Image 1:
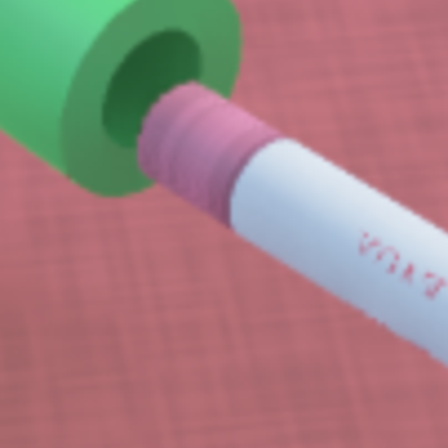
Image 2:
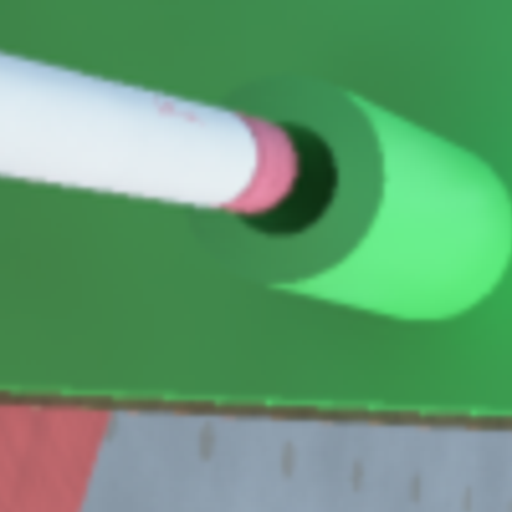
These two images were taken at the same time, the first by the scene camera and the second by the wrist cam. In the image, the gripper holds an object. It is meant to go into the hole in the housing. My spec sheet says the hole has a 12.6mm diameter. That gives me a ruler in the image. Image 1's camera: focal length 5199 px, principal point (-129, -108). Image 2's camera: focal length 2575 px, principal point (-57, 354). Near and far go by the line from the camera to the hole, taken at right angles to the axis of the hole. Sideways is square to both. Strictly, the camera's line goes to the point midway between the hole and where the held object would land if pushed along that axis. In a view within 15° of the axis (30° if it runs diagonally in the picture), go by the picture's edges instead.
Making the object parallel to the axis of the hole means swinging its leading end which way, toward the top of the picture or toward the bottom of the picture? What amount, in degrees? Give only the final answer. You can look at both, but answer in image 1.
Up, 2.3 deg

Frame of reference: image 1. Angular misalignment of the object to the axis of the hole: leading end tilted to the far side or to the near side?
Near side
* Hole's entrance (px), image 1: (152, 88)
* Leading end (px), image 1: (168, 127)
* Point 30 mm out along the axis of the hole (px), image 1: (366, 235)
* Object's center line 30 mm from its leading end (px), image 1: (396, 268)
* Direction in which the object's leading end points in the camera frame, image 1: [-0.66, -0.40, 0.64]
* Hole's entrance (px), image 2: (281, 179)
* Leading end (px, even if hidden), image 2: (252, 166)
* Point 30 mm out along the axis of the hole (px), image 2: (183, 143)
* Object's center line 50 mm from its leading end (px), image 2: (68, 128)
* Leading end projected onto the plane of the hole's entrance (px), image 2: (263, 169)
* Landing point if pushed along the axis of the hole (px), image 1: (144, 111)
